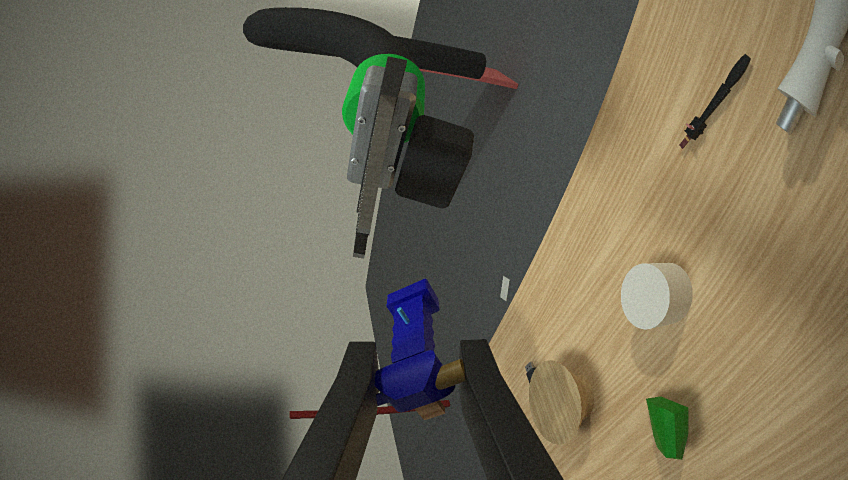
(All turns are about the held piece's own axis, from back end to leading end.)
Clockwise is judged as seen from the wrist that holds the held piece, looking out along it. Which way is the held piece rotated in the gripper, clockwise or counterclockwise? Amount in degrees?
Counterclockwise, 26.3 degrees
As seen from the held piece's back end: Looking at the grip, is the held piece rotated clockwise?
No
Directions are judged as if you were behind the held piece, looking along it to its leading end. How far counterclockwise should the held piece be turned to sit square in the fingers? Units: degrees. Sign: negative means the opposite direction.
-26.3
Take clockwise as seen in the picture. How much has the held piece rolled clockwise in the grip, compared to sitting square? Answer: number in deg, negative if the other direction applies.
-26.3
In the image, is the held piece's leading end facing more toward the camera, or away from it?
Away
